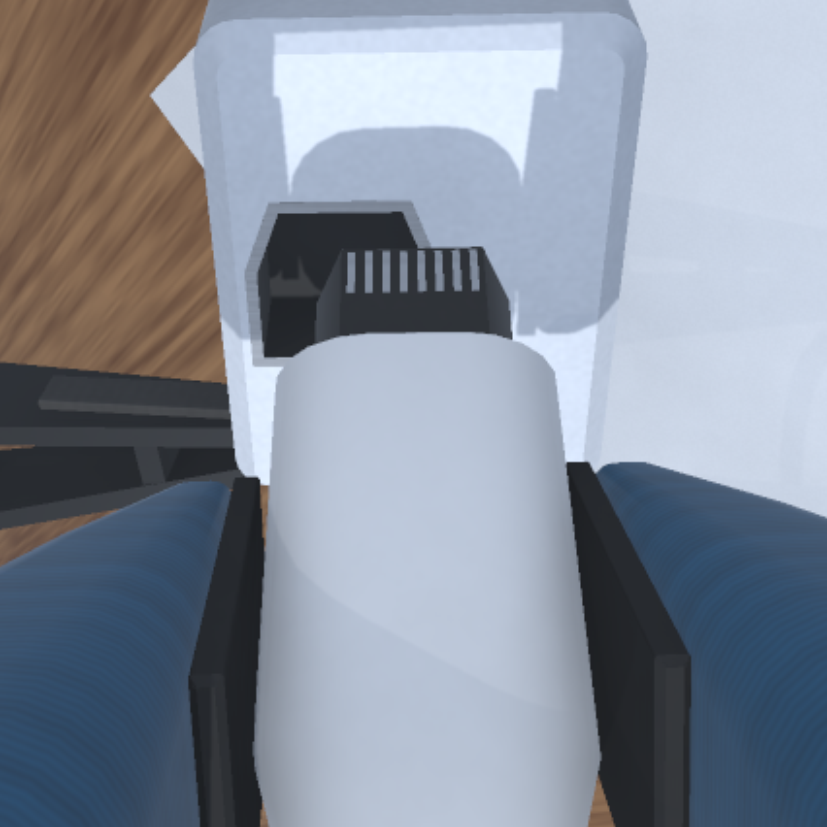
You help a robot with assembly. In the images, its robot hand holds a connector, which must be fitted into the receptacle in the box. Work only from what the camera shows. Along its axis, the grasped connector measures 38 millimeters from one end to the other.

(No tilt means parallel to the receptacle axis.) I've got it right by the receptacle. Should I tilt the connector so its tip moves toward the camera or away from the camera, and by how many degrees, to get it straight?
Tip away from the camera, 14°

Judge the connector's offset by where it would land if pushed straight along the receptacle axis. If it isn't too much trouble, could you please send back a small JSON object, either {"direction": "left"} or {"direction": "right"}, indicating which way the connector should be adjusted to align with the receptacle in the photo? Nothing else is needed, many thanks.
{"direction": "left"}

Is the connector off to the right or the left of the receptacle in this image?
The right

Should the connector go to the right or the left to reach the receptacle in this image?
The left

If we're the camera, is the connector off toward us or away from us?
toward us

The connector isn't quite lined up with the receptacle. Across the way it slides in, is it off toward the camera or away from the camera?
toward

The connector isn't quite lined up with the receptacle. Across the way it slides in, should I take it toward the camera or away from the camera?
away
